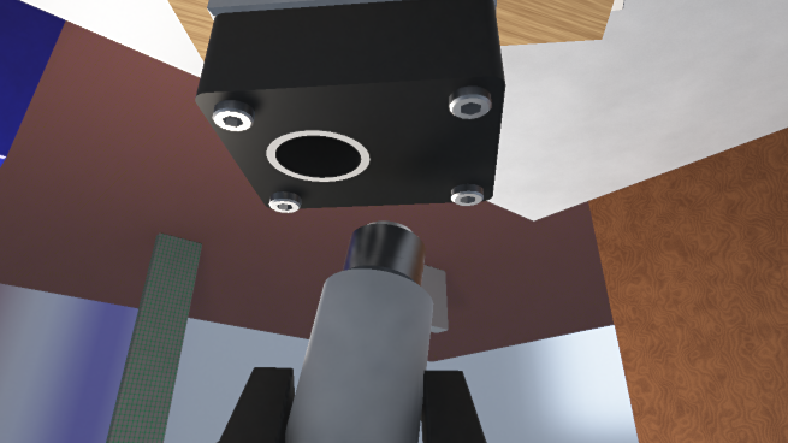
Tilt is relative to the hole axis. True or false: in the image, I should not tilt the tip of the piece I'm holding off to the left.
False
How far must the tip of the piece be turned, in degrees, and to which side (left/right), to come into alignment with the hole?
9.6 degrees, left
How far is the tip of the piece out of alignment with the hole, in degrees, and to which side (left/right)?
9.6 degrees, right
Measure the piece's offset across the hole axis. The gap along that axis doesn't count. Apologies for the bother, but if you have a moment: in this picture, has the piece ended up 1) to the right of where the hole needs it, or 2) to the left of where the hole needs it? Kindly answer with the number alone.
1
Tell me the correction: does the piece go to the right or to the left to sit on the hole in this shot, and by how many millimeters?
To the left, 15 millimeters
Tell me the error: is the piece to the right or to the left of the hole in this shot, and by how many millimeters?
To the right, 15 millimeters
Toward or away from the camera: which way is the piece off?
Away from the camera
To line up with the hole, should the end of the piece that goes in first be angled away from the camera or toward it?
toward
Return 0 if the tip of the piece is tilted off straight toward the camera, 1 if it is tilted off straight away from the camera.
1
